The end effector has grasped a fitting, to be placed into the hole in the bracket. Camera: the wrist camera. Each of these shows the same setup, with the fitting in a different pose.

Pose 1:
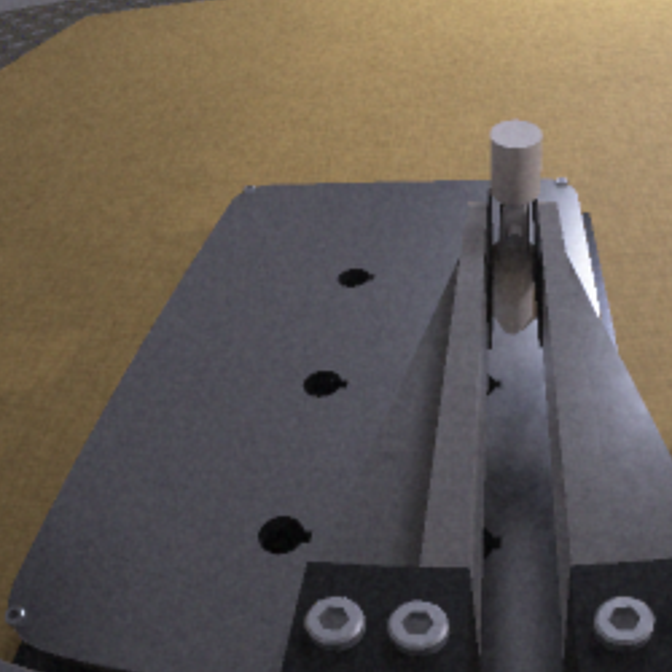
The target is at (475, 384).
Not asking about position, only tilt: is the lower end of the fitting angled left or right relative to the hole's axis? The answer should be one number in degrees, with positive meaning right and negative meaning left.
-2

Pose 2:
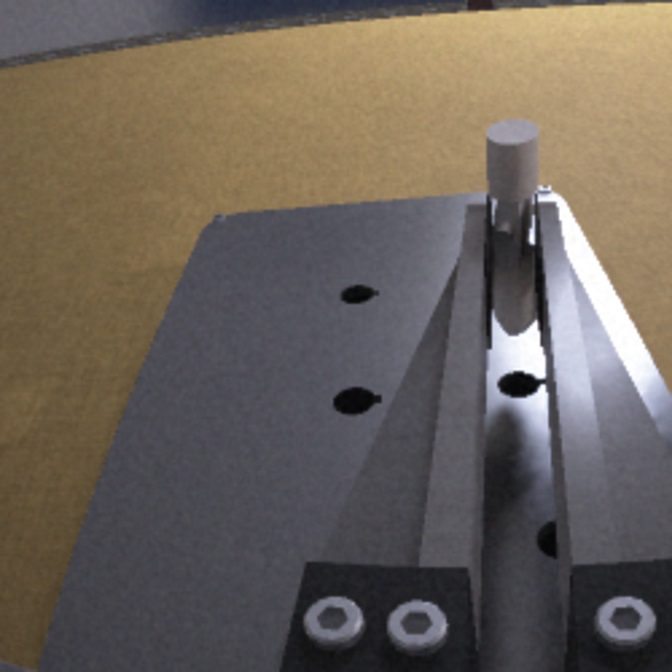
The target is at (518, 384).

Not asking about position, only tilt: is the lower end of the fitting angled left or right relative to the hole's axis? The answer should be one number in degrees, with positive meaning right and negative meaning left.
-1

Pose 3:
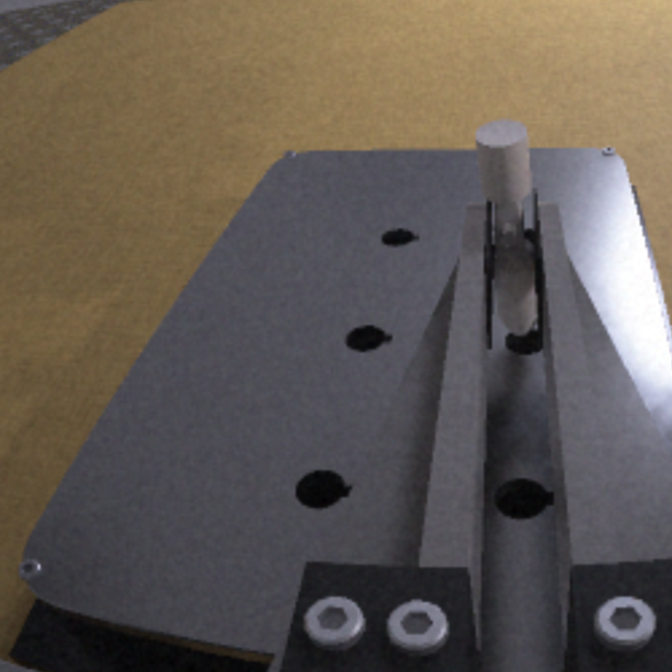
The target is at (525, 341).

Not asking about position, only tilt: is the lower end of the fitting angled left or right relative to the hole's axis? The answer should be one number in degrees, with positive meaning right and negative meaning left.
+3

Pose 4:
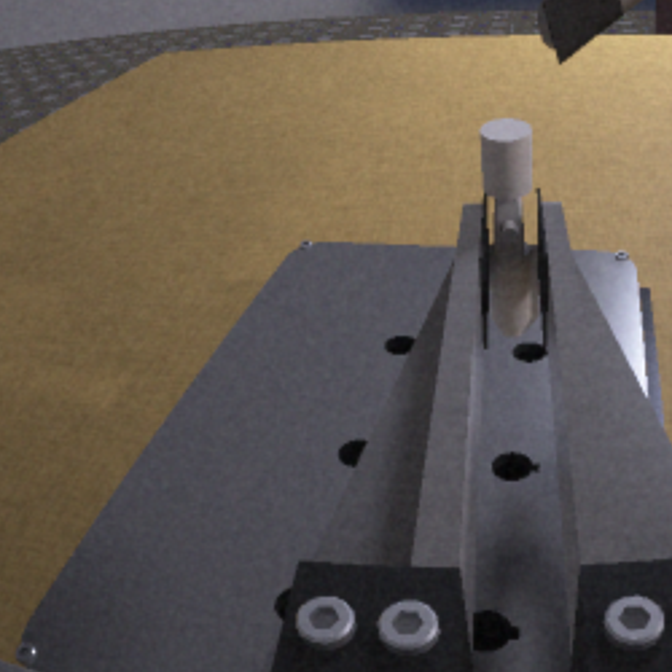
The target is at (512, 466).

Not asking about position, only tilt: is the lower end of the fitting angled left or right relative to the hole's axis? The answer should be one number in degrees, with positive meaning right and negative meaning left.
0

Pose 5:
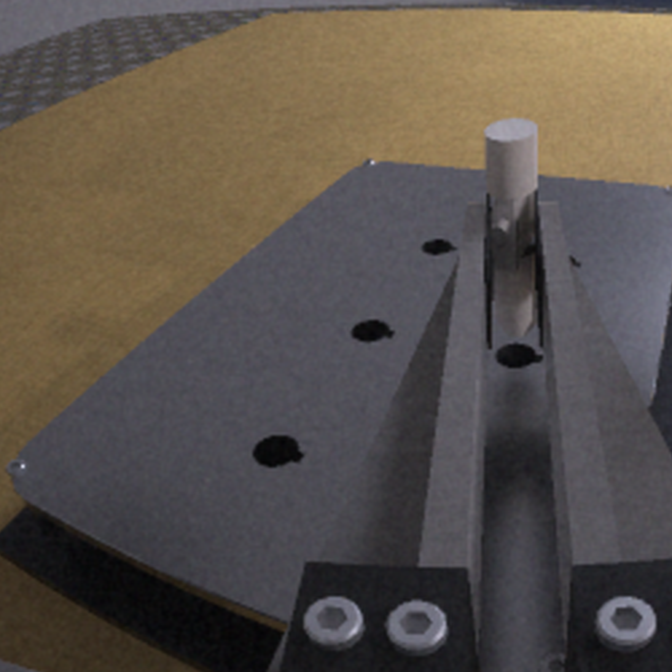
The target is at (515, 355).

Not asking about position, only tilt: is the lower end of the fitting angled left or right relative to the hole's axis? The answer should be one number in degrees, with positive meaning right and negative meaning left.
0

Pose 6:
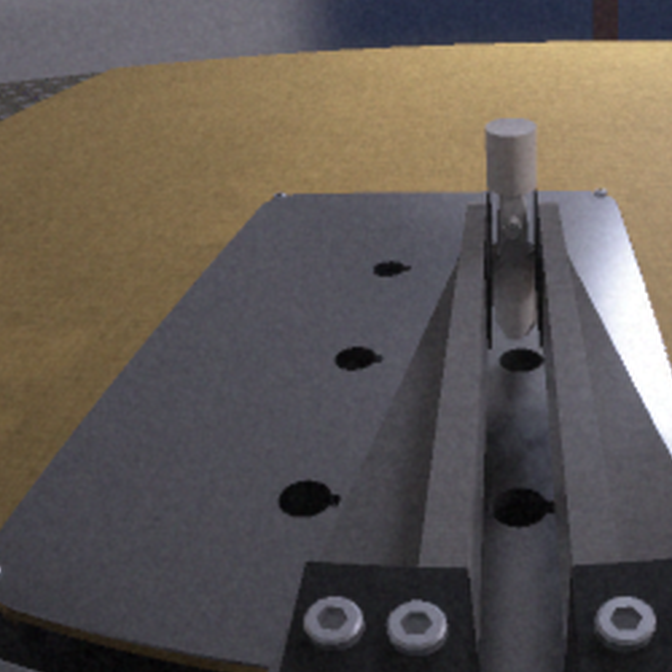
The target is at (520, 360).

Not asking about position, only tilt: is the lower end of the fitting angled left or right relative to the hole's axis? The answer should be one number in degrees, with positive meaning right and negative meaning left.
0

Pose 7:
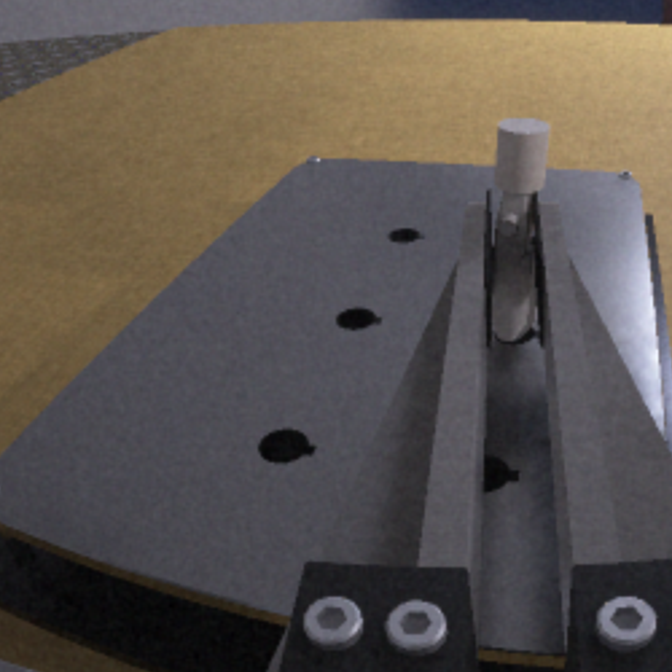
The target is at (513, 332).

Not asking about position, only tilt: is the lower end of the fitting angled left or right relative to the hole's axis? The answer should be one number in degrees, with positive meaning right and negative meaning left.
-4

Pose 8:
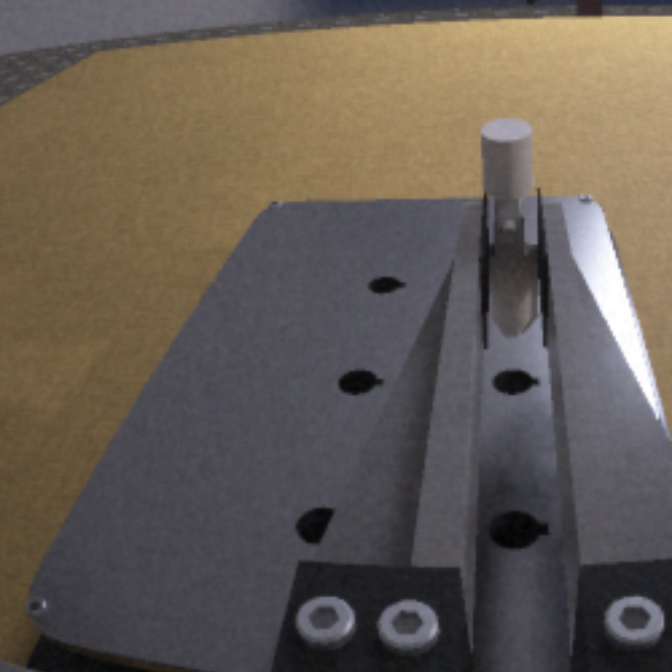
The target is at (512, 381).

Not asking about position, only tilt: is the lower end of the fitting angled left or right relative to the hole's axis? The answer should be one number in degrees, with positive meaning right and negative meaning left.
0
